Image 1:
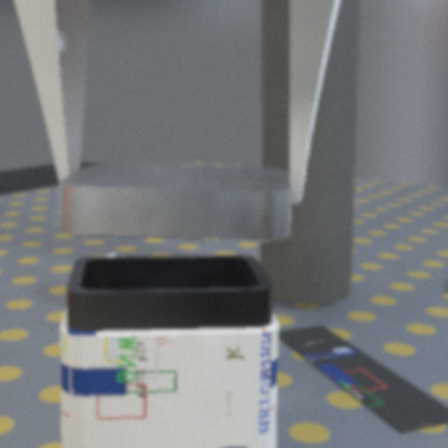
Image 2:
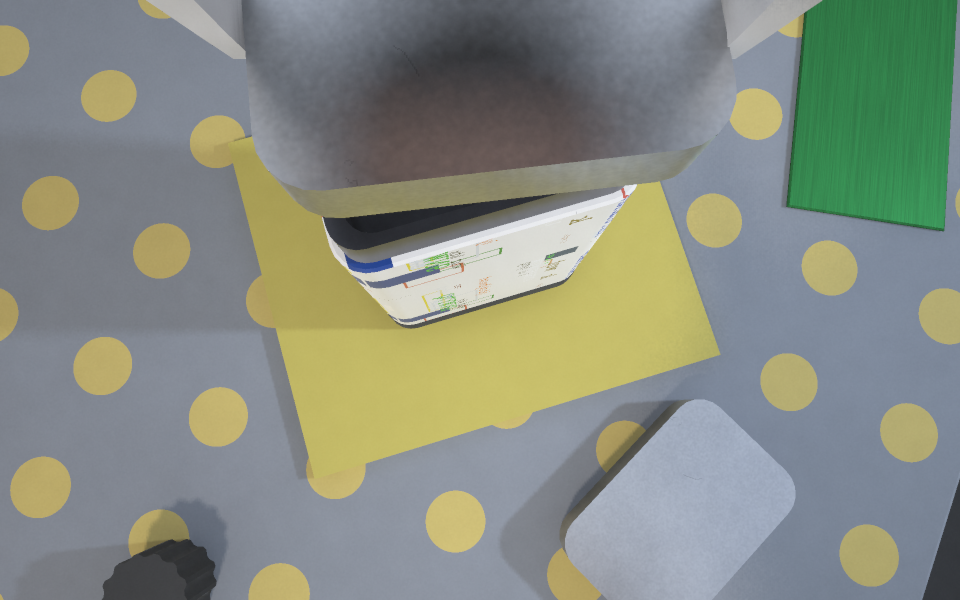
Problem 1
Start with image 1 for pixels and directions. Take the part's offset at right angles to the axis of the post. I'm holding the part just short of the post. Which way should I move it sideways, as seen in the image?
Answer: Left.
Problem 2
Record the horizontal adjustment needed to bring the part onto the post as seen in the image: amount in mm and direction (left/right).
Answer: 3 mm left
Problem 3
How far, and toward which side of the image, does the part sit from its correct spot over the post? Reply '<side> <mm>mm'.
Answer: right 3mm
